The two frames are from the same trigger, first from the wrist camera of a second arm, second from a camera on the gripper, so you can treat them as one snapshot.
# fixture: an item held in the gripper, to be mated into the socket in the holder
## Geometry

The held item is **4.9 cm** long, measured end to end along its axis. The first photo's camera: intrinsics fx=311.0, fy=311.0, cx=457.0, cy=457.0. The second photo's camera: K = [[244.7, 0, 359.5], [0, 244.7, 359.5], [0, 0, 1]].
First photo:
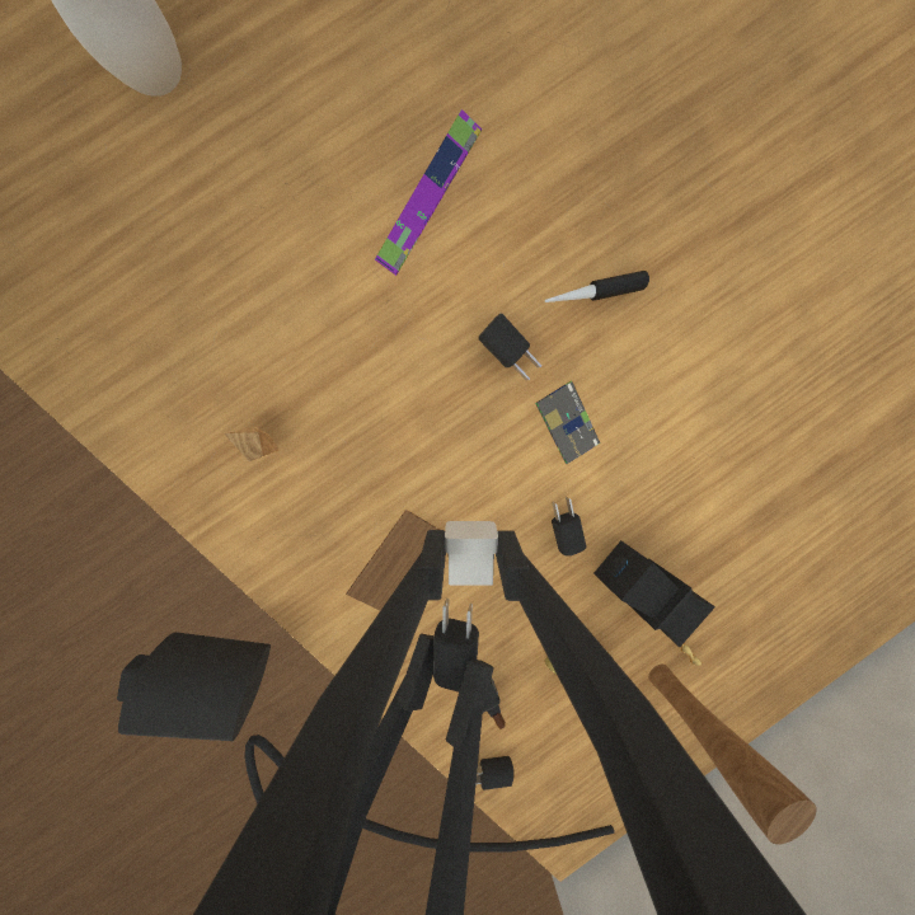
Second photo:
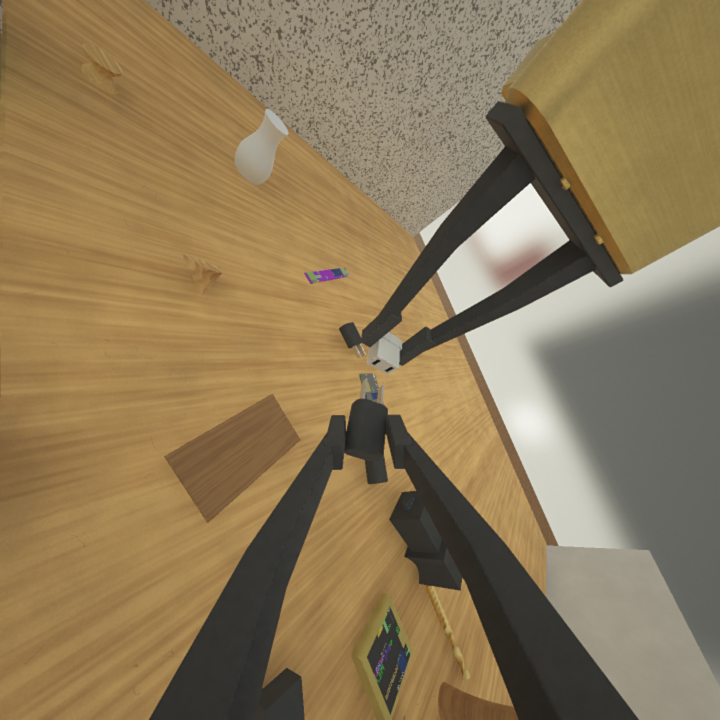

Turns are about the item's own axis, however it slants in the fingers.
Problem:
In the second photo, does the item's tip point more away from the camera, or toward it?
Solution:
Away
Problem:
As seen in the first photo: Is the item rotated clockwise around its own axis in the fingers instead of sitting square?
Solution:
No
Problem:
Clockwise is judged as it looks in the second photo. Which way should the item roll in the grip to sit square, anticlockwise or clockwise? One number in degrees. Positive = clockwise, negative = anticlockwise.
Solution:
-22.9
